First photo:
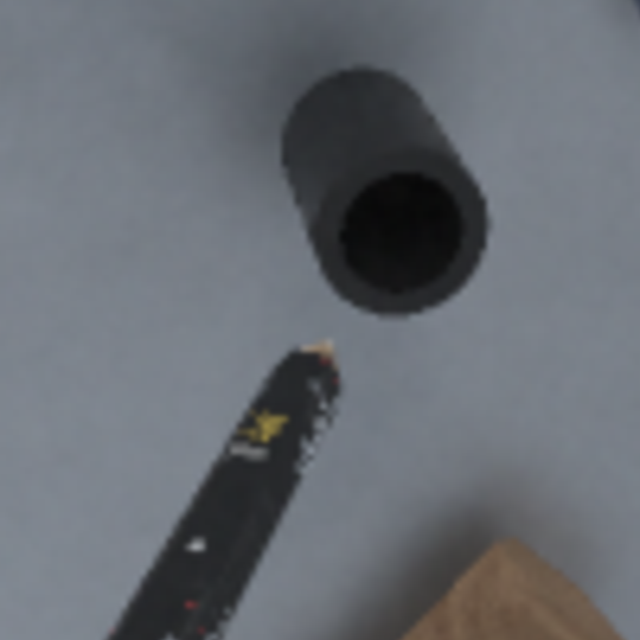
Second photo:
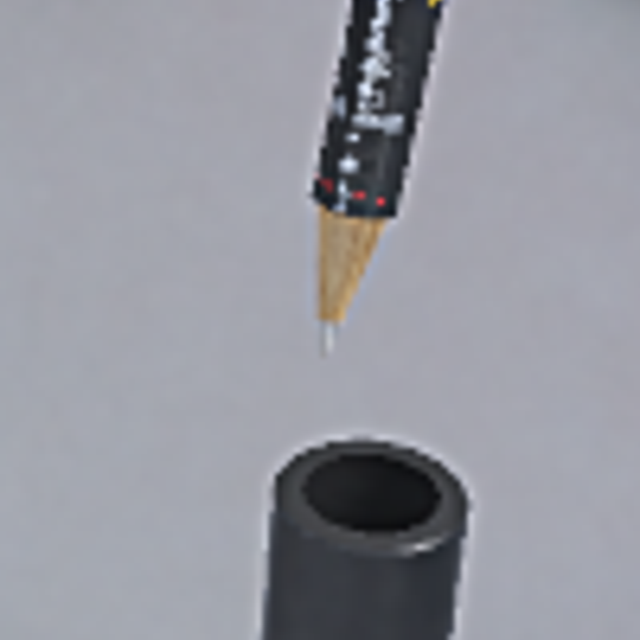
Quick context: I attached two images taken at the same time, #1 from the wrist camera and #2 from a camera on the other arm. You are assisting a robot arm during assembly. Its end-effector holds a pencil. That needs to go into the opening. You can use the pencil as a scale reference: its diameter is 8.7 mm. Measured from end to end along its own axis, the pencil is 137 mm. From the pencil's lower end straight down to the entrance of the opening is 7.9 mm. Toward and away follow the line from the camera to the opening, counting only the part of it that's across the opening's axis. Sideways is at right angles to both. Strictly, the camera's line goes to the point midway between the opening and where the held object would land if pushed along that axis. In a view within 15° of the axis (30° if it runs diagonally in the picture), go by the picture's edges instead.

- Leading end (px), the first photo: (329, 343)
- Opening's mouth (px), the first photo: (401, 233)
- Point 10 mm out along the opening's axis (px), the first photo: (413, 257)
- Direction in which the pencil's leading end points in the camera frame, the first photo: [0.28, -0.44, 0.85]
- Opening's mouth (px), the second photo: (371, 493)
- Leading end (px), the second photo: (321, 356)
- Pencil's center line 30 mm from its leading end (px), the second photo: (384, 66)
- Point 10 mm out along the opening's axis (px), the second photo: (380, 409)
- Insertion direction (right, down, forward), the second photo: [-0.08, 0.74, 0.66]
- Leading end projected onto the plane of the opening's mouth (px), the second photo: (315, 421)
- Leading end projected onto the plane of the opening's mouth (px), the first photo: (322, 322)
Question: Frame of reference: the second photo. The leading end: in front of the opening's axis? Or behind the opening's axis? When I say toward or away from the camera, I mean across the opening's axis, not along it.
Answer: Behind
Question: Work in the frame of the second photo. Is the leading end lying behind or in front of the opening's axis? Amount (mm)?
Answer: Behind, 11.9 mm
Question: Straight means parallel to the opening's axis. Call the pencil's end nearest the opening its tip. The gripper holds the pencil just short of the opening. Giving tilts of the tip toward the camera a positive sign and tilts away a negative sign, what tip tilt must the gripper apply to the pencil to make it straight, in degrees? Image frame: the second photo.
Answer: -14°
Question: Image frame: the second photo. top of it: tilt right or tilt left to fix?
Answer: left
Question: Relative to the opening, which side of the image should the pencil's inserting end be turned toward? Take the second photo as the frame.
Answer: Right
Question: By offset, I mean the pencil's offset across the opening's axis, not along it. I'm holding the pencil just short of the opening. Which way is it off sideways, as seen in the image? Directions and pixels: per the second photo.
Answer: Left.
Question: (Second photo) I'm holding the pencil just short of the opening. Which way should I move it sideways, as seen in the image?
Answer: Right.
